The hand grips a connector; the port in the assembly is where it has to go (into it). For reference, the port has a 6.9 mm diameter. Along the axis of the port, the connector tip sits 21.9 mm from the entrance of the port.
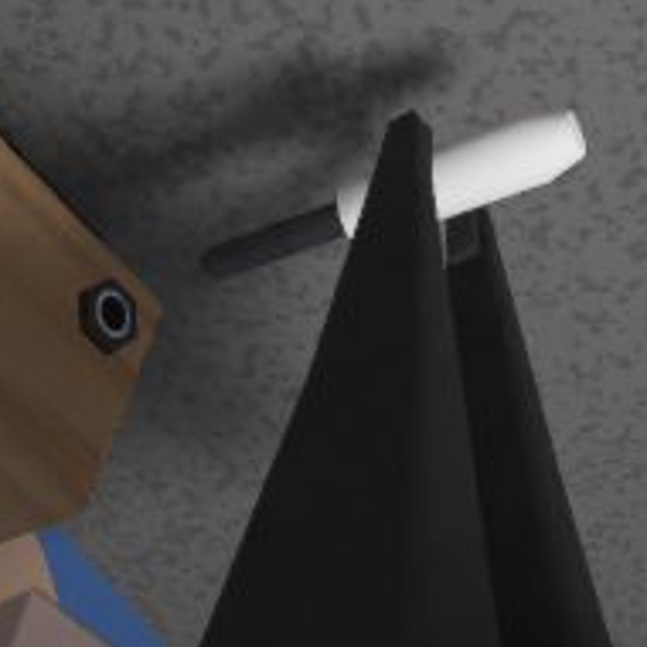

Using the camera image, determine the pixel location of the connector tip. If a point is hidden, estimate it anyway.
[208, 266]
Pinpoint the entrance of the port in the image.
[113, 313]
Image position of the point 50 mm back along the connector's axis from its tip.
[457, 176]
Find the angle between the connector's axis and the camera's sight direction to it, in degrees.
58°
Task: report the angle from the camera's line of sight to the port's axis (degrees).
51°
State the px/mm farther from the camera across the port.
3.7
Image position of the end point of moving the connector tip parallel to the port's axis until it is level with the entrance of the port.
[115, 307]
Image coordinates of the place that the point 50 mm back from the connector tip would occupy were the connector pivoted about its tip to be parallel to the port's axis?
[447, 160]
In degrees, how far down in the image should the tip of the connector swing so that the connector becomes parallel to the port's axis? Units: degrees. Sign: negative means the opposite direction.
3
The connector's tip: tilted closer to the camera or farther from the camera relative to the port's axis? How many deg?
Closer, 2°
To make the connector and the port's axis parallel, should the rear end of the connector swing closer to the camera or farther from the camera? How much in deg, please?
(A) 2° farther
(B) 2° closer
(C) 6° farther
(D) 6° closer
B
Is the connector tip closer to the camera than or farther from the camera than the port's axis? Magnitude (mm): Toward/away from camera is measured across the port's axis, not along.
Farther, 1 mm
